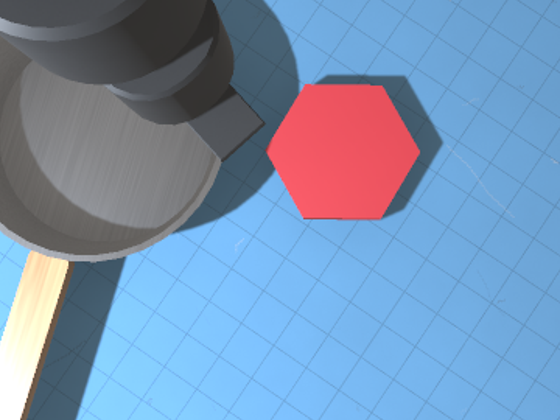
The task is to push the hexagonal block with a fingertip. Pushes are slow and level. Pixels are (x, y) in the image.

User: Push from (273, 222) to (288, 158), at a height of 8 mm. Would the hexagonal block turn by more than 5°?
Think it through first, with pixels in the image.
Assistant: In the image, it goes mostly up.
The center of mass is at (342, 152).
The push's line passes left of the center of mass.
Pushing up, left of the center of mass, turns it clockwise.
Answer: Yes.
